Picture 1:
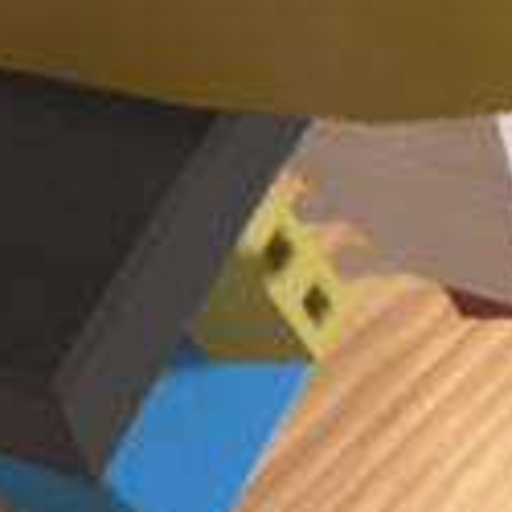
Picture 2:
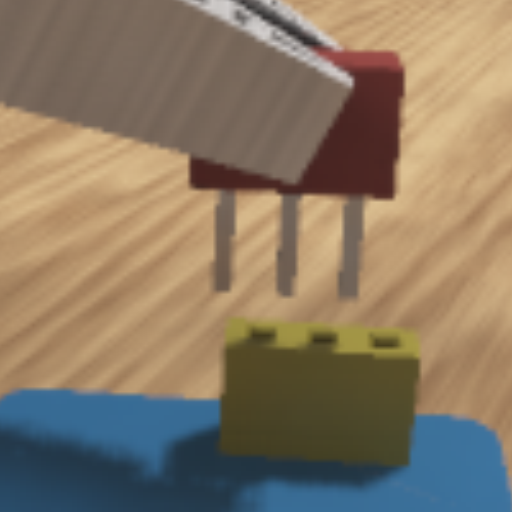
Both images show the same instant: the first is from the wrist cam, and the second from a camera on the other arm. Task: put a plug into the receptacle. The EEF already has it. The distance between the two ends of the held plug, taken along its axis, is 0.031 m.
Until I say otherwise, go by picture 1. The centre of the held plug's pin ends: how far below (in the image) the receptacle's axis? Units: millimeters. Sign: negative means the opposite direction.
-4.1

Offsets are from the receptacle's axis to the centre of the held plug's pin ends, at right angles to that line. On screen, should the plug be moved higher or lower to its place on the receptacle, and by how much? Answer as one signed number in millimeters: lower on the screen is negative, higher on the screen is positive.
-4.1 mm
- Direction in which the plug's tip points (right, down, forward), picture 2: [-0.02, 0.92, 0.38]
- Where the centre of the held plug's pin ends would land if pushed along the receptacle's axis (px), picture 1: [256, 212]

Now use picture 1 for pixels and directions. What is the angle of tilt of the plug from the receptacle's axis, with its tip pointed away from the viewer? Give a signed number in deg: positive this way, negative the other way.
0.0
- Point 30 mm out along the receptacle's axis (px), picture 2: [339, 110]
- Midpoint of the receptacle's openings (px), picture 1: [280, 250]
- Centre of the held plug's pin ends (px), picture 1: [299, 207]
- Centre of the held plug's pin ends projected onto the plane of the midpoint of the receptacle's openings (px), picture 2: [282, 333]

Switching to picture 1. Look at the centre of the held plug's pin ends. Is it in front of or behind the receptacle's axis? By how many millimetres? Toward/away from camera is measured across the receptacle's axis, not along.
3.2 mm in front

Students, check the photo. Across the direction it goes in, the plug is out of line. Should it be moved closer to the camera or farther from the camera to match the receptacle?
Farther
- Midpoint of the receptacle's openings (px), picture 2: [322, 337]

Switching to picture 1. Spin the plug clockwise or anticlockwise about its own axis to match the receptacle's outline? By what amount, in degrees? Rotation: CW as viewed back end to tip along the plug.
1.9° clockwise
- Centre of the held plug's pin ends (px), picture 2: [284, 292]

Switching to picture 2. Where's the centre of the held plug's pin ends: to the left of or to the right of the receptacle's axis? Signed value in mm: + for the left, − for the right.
+5.3

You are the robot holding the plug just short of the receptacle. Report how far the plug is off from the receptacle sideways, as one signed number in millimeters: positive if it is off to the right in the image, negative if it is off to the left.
-5.3 mm
